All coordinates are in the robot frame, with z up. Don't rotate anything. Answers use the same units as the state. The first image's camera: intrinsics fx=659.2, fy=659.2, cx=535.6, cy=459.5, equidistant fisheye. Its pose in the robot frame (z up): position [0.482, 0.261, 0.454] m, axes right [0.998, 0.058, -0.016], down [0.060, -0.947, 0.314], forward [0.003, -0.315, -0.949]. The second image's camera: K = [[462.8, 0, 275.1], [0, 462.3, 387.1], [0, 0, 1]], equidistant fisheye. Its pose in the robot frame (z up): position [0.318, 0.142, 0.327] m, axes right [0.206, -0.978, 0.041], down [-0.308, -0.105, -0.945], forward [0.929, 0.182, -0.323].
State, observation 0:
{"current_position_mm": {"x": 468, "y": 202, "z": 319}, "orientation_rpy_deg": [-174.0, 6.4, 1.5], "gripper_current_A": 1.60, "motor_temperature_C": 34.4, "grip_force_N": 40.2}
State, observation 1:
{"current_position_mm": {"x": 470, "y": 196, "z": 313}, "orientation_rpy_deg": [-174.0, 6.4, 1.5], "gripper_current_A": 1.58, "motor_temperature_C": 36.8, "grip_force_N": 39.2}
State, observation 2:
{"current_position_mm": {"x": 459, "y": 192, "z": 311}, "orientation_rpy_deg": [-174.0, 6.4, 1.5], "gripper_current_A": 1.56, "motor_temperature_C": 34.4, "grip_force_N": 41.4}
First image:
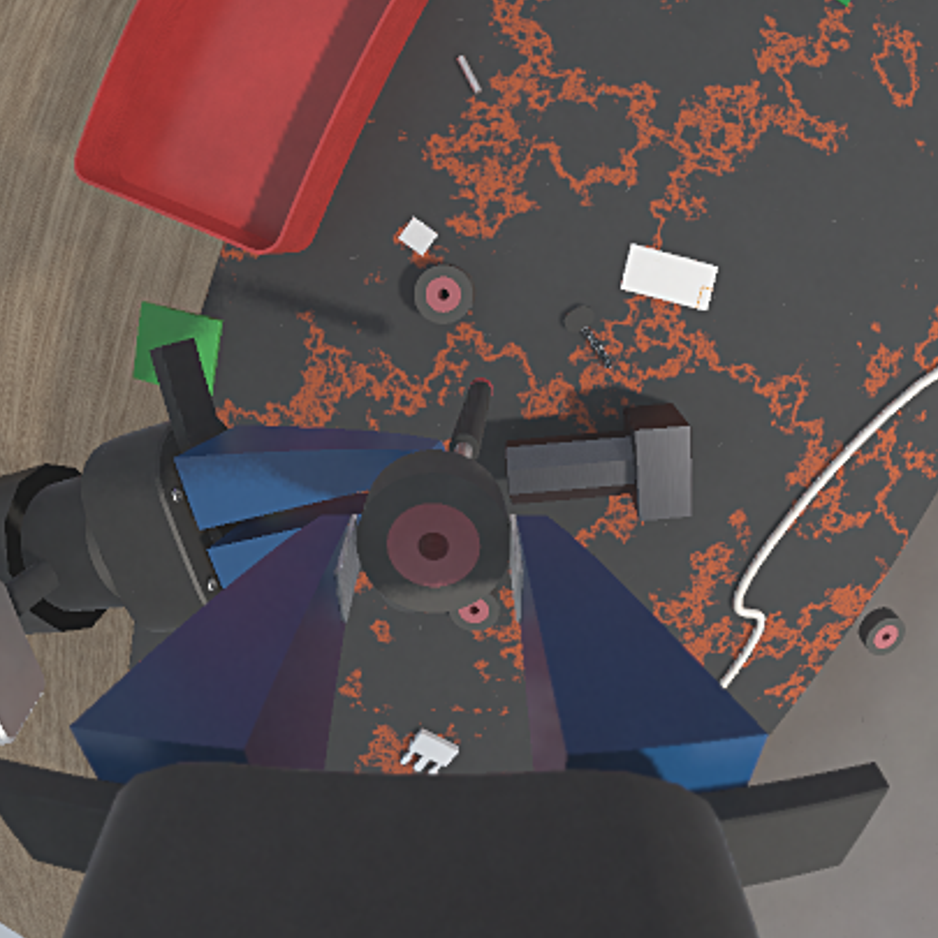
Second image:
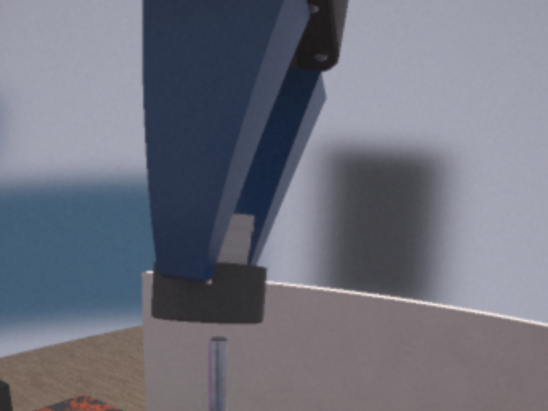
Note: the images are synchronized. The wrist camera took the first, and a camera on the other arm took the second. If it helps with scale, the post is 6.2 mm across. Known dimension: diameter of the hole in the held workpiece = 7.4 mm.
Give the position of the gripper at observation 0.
{"x": 468, "y": 202, "z": 319}

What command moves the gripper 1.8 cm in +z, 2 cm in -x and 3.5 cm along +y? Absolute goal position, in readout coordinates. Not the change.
{"x": 439, "y": 227, "z": 329}

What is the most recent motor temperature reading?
34.4 C
